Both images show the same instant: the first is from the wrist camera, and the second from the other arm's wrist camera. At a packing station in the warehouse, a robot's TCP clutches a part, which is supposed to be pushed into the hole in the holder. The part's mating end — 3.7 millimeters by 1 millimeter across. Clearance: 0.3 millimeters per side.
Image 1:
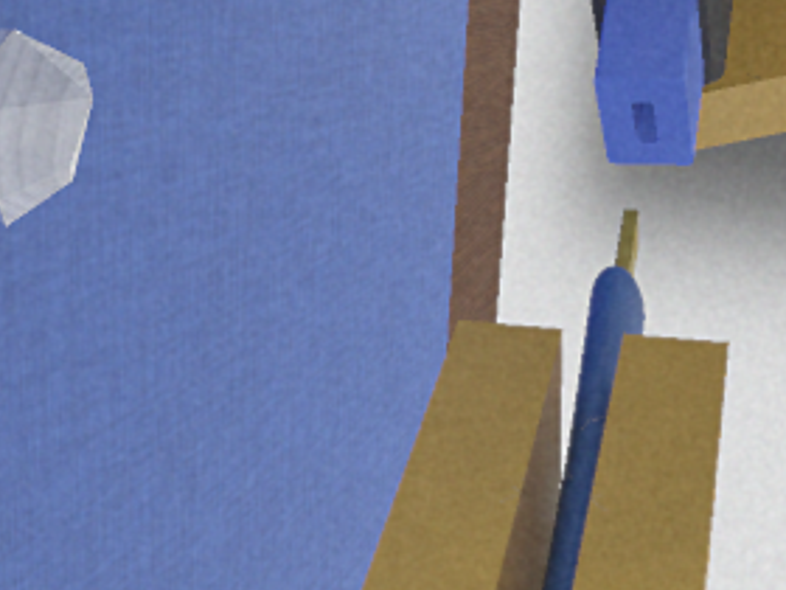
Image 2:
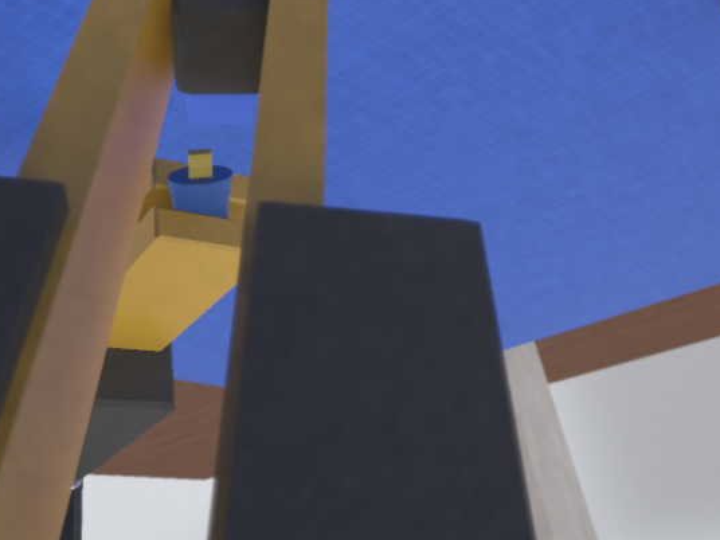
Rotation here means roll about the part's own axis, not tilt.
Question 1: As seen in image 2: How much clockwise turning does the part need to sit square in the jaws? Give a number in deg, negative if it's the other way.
0.0
